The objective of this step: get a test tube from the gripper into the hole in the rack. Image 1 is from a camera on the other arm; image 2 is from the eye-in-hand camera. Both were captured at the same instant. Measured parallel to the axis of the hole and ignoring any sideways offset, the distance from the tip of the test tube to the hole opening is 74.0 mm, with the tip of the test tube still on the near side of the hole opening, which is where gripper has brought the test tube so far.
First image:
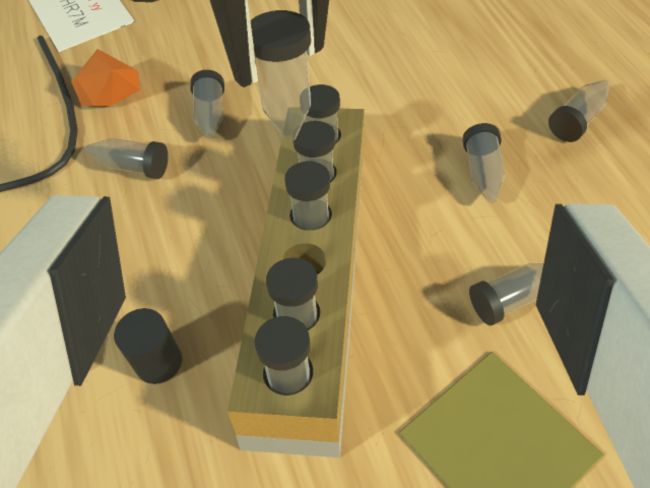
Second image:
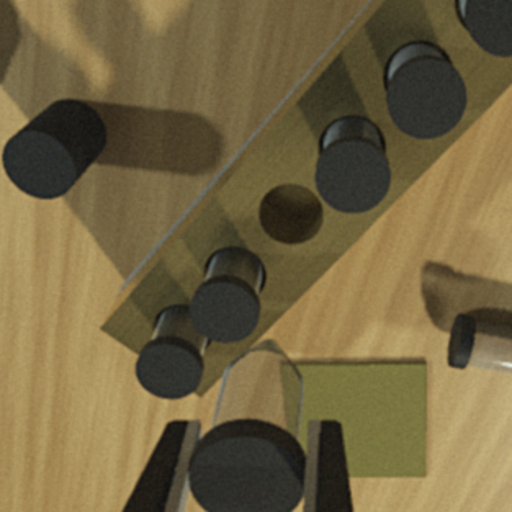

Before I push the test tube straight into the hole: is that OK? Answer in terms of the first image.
Yes. It's lined up and straight, so guide it straight in.
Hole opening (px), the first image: [304, 260]
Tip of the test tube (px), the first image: [290, 137]
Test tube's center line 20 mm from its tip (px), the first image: [285, 92]
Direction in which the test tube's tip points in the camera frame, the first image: [0.05, 0.63, 0.77]
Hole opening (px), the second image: [291, 214]
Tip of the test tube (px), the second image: [269, 346]
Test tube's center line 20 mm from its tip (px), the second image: [260, 399]
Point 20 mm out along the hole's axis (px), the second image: [286, 241]
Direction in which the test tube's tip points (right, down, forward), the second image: [0.00, -0.48, 0.88]
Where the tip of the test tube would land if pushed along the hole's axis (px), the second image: [290, 217]
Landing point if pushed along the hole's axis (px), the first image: [304, 262]
